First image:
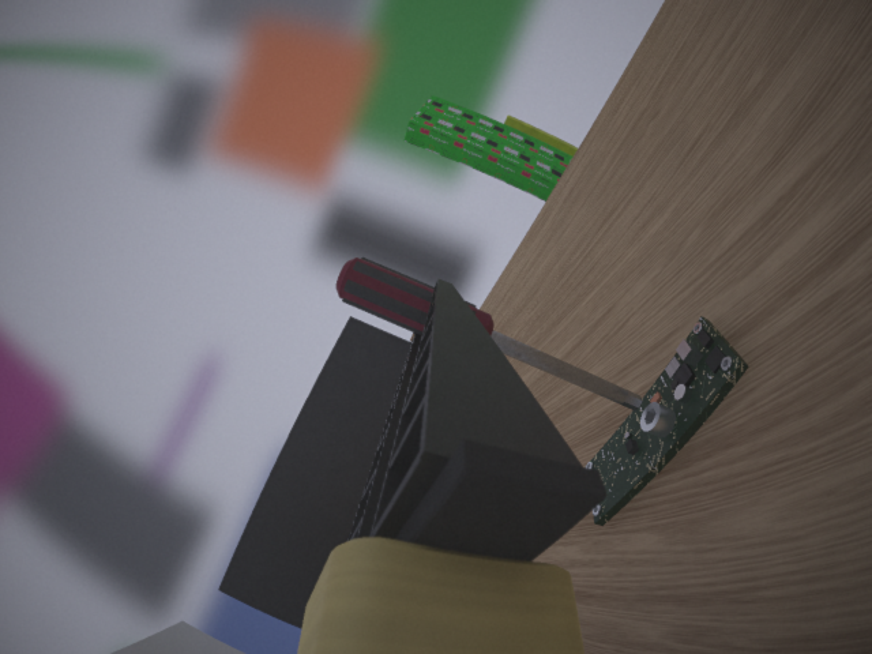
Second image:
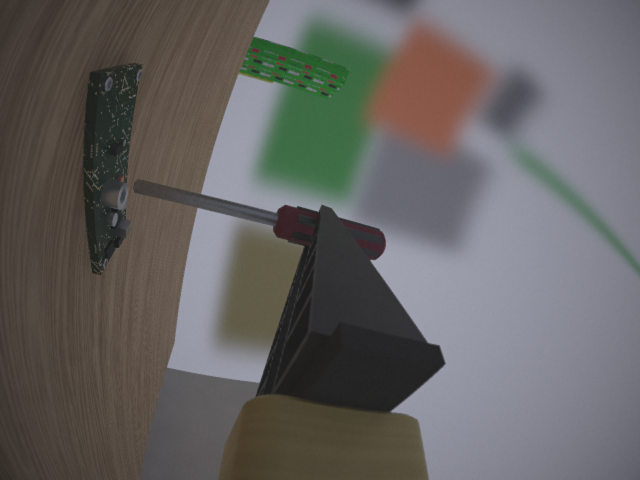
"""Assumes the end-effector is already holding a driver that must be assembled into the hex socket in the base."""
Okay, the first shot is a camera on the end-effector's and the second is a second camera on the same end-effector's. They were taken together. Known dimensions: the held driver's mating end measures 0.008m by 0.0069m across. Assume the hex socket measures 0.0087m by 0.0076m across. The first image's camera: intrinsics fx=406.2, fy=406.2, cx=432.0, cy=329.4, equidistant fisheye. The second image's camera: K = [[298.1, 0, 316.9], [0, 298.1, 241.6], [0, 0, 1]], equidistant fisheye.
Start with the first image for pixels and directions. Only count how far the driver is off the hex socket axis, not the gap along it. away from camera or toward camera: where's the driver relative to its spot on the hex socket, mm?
away from camera, 10.5 mm
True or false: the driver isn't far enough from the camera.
False
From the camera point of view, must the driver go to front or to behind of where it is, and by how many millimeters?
To front, 10.5 mm
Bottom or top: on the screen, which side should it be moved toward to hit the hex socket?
bottom
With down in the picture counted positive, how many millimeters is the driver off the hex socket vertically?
-3.4 mm
